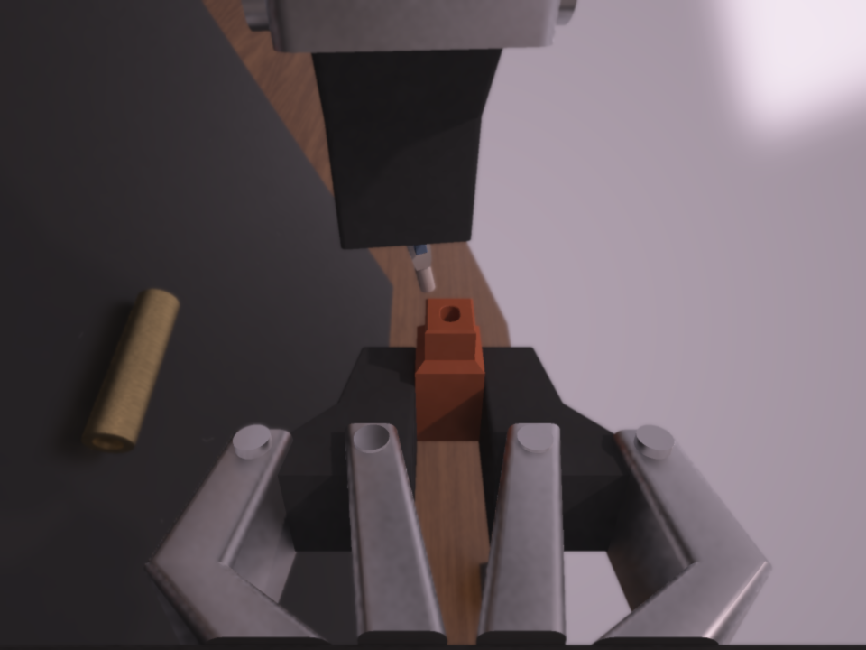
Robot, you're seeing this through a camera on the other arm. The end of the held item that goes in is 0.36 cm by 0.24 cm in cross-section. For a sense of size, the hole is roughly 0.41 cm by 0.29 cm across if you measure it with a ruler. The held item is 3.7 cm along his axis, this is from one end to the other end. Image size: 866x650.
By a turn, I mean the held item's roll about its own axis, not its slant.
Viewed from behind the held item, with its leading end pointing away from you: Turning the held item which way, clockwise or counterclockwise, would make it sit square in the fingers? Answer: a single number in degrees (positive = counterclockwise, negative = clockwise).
-5
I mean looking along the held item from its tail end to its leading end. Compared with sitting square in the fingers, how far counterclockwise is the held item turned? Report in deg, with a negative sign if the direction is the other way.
5
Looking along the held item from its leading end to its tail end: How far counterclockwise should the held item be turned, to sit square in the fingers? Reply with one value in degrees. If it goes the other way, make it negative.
5
